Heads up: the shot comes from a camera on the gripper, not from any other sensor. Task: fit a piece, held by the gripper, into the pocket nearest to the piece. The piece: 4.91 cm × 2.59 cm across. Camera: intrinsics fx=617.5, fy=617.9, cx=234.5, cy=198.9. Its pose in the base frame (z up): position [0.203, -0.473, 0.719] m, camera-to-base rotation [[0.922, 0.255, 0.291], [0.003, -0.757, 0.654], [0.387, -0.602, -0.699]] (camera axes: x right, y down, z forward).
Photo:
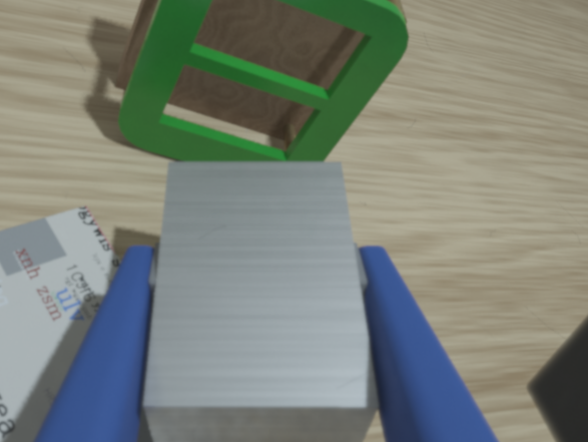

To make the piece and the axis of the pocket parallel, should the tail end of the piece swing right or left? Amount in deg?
0 degrees

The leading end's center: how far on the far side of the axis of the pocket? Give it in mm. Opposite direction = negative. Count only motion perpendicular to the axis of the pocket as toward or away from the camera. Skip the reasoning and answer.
-7.5

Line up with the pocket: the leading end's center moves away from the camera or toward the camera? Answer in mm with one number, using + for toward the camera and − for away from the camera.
-7.5

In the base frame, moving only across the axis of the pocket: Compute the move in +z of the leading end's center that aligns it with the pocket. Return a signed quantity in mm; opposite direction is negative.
-8.6

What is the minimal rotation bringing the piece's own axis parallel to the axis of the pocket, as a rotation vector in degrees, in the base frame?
[0, 0, 0]

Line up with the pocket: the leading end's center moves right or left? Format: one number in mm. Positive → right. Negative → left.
-4.4

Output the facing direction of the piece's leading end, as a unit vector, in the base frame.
[0.00, 1.00, 0.00]

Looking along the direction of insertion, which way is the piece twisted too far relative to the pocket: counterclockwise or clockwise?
counterclockwise

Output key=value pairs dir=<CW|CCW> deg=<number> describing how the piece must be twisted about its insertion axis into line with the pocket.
dir=CW deg=23

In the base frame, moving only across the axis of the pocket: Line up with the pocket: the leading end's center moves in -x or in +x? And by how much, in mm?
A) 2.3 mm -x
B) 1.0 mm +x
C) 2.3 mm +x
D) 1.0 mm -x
D

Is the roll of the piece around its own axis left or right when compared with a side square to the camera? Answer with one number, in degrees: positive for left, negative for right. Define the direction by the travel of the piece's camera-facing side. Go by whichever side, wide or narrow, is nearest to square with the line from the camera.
-2
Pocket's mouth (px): (239, 116)
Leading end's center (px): (253, 191)
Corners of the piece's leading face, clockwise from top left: (168, 161), (341, 161), (330, 219), (175, 218)
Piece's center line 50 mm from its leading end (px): (257, 343)
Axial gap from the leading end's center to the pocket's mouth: 42.2 mm
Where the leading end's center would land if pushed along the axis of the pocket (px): (251, 100)
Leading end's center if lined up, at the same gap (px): (239, 208)
